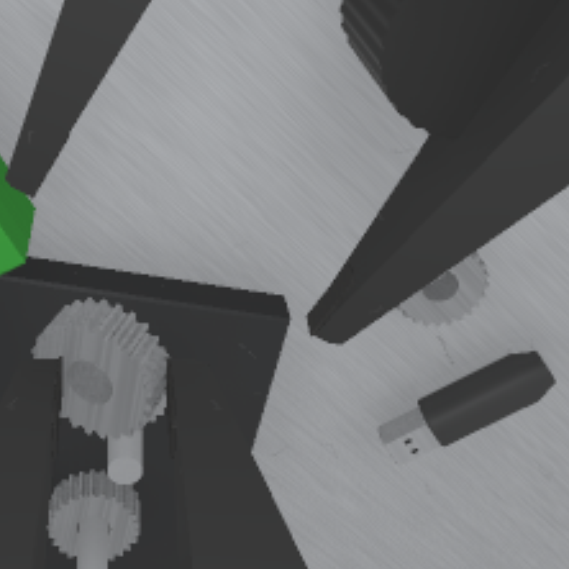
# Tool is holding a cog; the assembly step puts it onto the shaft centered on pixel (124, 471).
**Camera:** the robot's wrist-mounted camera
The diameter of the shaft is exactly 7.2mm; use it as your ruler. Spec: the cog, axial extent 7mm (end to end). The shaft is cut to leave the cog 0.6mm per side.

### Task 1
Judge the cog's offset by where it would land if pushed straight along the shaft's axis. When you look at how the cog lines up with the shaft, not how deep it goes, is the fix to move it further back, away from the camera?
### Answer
Yes
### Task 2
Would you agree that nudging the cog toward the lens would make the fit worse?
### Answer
Yes
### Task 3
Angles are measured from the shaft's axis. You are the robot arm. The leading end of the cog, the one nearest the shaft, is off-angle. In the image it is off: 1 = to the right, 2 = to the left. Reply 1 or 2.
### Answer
1
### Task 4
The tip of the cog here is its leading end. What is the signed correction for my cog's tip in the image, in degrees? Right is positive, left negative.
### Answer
-25°
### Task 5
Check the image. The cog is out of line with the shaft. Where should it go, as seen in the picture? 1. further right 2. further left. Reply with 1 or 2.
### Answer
1
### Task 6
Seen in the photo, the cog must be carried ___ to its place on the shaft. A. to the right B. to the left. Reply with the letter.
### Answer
A
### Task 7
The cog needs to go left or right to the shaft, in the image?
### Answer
Right
